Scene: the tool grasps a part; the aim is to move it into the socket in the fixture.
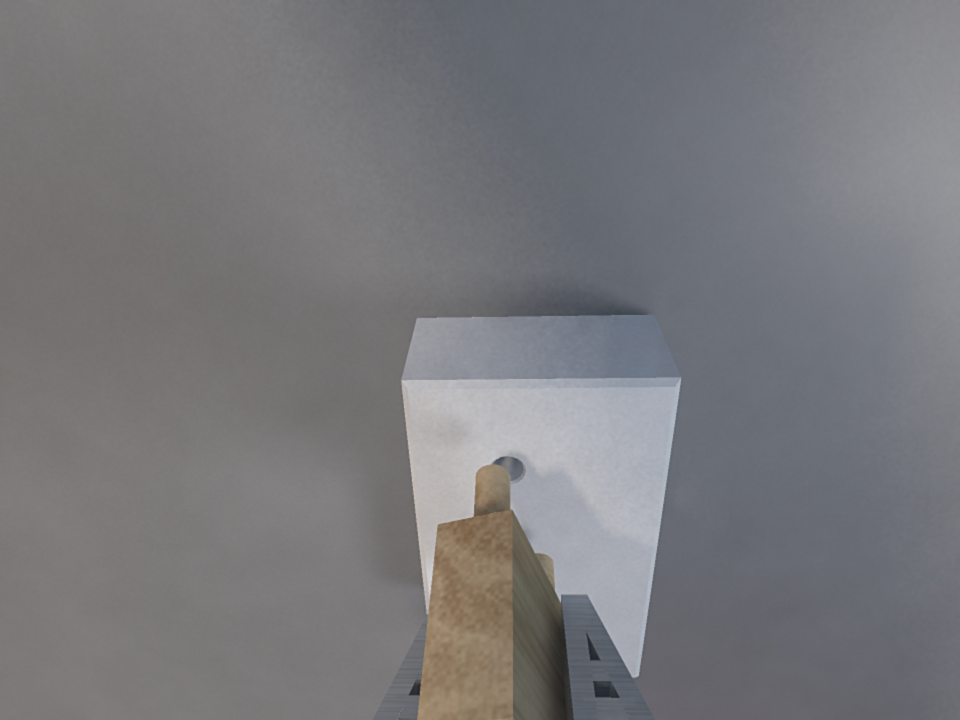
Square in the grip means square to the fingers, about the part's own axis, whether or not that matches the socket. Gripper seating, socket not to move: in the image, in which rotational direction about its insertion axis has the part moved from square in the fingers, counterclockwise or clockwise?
Counterclockwise

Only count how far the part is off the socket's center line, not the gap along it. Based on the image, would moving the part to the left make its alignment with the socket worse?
No

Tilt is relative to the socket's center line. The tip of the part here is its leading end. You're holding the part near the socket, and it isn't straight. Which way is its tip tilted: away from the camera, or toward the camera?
toward

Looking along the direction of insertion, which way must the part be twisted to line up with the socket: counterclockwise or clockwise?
clockwise

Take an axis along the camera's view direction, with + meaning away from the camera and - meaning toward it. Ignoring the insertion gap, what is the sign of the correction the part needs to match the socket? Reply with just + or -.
+

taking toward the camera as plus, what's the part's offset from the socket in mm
+8 mm

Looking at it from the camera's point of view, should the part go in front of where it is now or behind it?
behind
